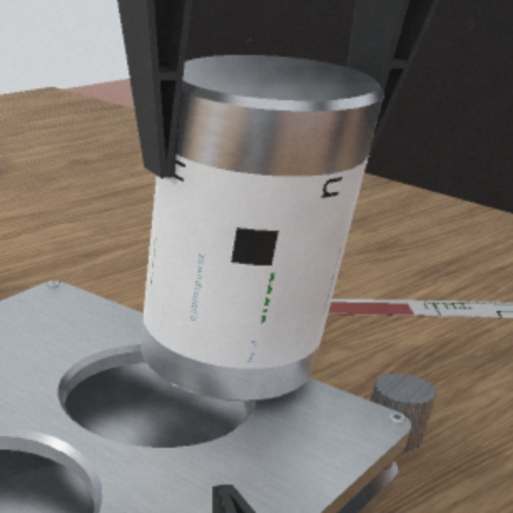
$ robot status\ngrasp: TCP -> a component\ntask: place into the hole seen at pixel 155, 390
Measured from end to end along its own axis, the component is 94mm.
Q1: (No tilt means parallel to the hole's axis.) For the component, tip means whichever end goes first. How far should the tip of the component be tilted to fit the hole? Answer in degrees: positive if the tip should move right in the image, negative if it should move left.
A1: +3°
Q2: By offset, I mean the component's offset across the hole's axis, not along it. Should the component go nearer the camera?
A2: Yes
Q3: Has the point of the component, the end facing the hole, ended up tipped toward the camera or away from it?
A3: Away from it
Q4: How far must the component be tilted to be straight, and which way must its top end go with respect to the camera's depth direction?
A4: 2 degrees, top end away from the camera
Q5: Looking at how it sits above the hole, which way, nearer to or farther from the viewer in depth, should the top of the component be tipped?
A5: Away from the viewer
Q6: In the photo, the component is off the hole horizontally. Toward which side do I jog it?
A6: The left side
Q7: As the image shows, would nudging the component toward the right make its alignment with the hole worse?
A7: Yes
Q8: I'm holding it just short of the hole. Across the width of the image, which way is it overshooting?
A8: To the right.
